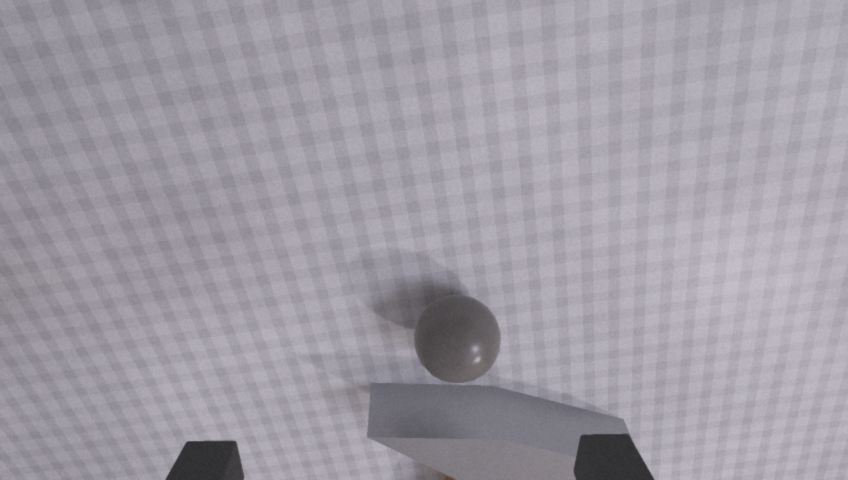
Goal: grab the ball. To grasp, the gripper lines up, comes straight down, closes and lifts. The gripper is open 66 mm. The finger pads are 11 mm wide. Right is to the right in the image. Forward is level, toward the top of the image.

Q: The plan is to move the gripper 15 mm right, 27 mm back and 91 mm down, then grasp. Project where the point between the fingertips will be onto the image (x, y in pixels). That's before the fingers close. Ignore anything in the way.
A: [450, 300]

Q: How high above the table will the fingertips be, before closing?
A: 2 mm

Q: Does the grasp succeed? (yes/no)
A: yes
